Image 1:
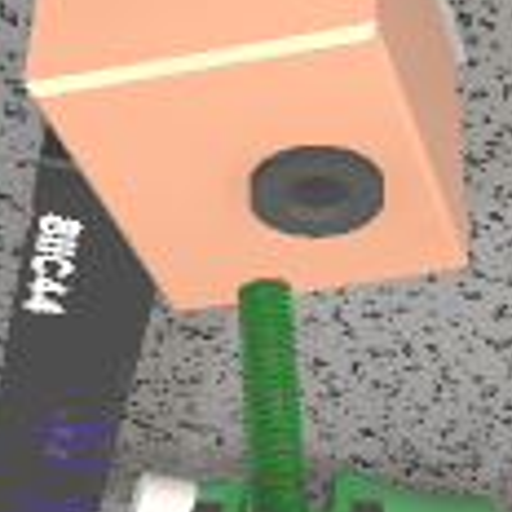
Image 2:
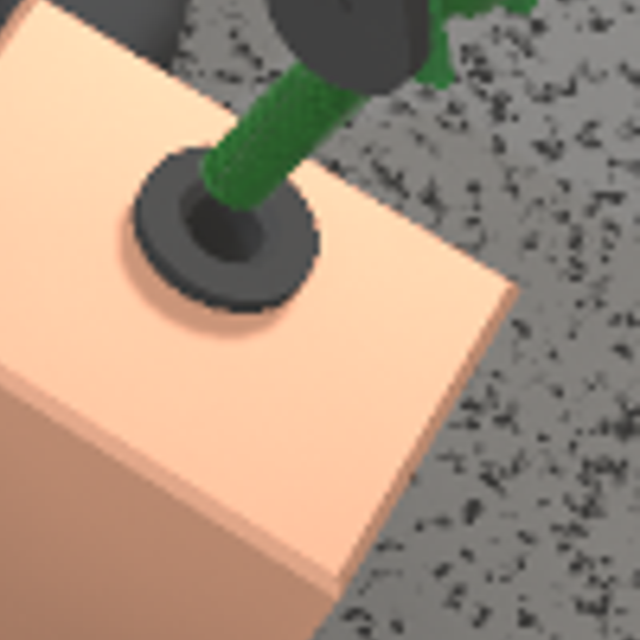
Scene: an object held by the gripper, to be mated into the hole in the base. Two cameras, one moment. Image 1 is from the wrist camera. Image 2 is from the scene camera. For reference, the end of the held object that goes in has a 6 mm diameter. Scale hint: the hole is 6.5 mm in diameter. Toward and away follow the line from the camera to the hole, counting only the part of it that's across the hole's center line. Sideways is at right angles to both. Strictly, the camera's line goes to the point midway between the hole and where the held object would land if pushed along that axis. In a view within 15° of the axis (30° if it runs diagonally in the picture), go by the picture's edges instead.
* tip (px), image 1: (264, 288)
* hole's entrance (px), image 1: (317, 199)
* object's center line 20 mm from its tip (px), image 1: (276, 473)
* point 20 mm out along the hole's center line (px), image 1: (316, 360)
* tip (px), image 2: (233, 179)
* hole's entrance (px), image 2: (230, 222)
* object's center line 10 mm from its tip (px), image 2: (293, 118)
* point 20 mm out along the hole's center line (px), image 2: (315, 90)
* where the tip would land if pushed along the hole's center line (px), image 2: (185, 253)
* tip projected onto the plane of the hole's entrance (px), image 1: (267, 199)
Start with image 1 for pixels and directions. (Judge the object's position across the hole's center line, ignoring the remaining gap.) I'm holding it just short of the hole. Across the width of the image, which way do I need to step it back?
To the right.
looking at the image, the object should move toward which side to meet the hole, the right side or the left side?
the right side
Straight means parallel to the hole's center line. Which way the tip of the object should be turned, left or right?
It should be turned to the right.
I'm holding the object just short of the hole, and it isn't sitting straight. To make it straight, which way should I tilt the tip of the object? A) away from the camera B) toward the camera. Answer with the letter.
A
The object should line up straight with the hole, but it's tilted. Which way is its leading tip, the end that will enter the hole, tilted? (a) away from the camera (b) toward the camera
b
